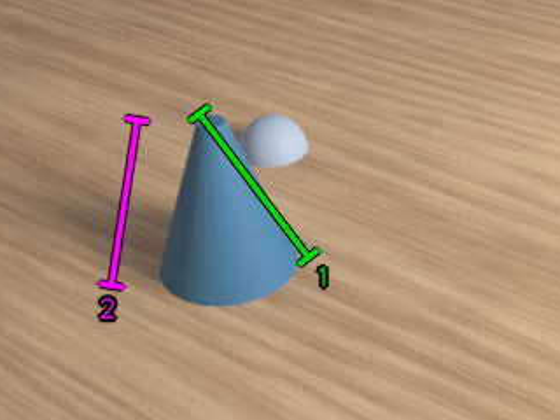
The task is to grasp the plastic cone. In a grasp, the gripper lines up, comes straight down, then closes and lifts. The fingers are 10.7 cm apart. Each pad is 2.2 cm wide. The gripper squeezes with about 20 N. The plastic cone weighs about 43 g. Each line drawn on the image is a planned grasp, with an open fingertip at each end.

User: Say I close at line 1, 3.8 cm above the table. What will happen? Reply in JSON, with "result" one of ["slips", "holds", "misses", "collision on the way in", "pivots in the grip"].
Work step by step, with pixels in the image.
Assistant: Open fingertips: (199, 113) and (308, 257)
Way in: clear.
The fingers overlap it by 2.1 cm from their tips.
Width at the pads: 2.3 cm
Once gripped, the pads press on it about 20° from head-on.
Weight: about 43 g
Center of mass: (223, 222), 0.4 cm horizontally from the middle of where it's gripped
The pads can hold that.
Answer: {"result": "holds"}
